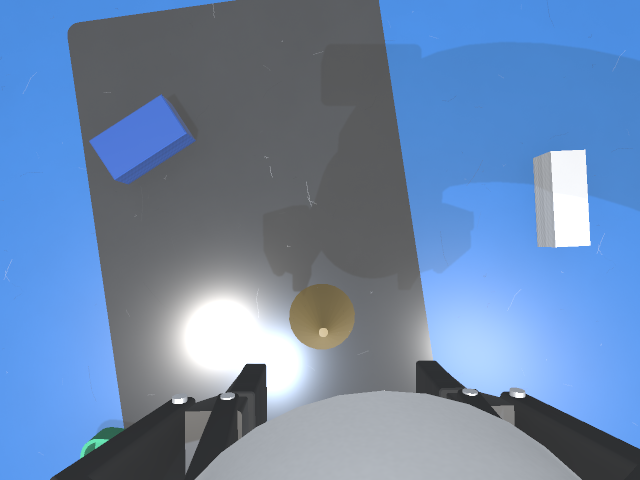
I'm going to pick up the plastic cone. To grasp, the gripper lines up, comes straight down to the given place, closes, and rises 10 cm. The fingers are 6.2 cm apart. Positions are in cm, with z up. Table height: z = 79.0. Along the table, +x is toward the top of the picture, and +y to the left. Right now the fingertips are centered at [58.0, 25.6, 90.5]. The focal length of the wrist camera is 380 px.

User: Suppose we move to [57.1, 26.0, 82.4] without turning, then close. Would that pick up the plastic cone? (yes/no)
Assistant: no

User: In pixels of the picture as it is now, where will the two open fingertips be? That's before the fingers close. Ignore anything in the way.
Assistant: [277, 357] and [376, 355]

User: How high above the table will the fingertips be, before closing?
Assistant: 3.4 cm

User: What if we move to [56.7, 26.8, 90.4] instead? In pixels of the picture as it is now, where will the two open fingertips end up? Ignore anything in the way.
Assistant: [238, 423] and [386, 420]

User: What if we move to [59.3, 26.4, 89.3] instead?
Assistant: [253, 352] and [391, 350]

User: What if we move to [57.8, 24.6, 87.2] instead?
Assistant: [295, 370] and [418, 368]

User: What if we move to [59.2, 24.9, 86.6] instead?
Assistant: [290, 340] and [410, 338]

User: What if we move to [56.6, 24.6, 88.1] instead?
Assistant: [294, 401] and [424, 399]

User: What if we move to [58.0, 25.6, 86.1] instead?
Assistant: [277, 360] and [394, 358]

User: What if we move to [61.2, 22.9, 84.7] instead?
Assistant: [328, 296] and [437, 294]
